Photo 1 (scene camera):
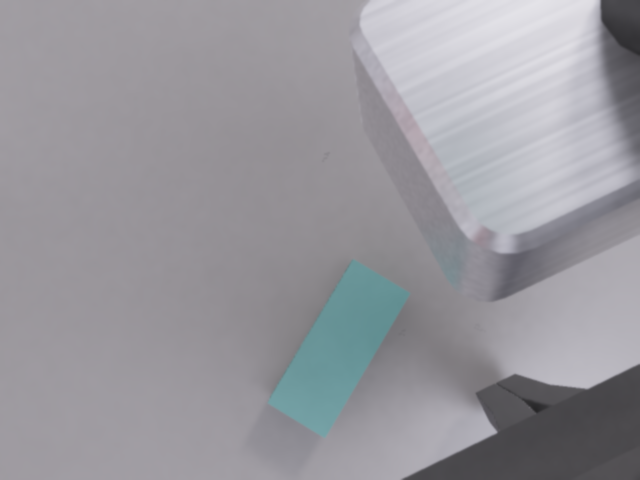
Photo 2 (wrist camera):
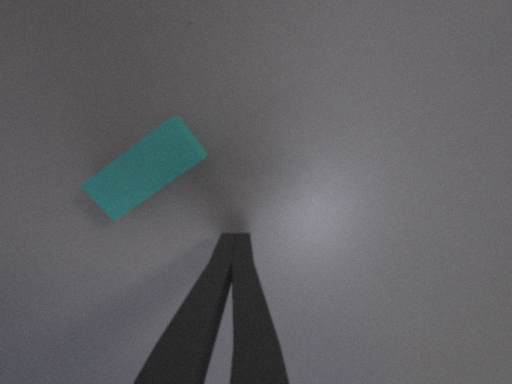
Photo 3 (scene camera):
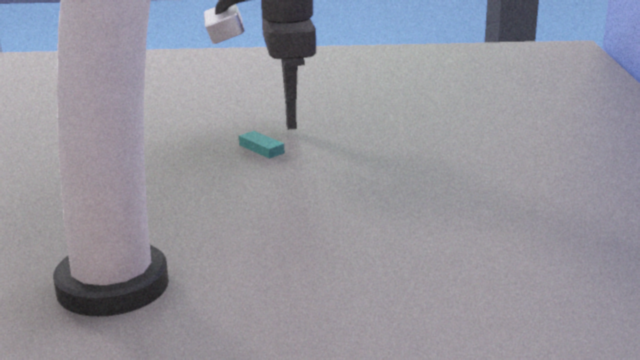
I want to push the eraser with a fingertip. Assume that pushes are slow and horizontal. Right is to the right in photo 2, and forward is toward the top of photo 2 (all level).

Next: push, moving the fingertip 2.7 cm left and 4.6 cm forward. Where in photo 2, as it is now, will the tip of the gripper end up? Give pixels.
(174, 153)

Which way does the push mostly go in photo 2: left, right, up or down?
up

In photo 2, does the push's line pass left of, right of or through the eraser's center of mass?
Right of it

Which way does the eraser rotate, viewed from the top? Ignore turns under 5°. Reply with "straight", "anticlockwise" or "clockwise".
anticlockwise
